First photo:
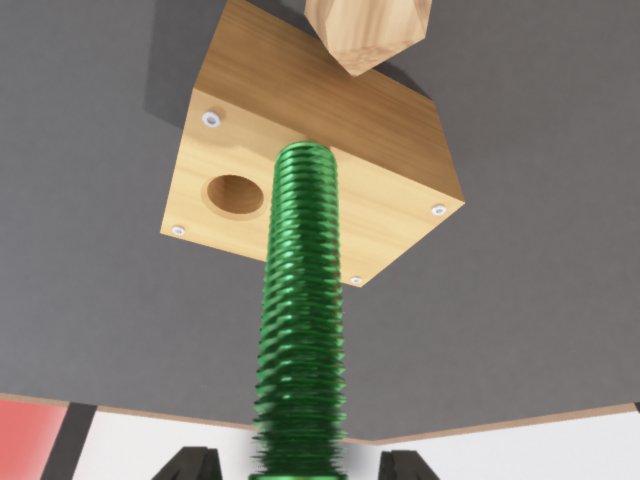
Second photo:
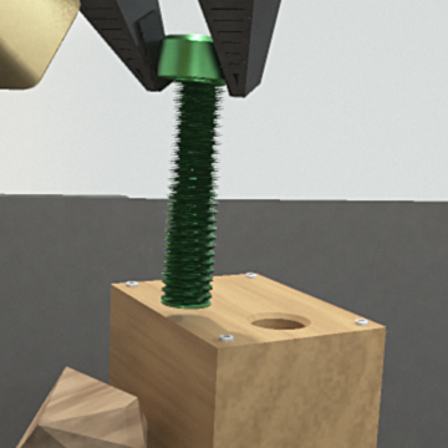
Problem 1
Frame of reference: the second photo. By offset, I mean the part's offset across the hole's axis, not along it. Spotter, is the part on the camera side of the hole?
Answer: Yes
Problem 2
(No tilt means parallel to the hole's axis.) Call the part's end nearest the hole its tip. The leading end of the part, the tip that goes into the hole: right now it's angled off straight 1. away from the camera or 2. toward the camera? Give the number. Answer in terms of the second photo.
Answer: 2
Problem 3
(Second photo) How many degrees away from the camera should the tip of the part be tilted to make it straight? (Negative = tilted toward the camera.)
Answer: 3°
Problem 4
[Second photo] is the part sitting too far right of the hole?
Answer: no
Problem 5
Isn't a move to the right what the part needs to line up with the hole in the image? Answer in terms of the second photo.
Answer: Yes
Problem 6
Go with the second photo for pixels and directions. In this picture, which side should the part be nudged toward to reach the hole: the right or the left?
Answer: It should be nudged toward the right.
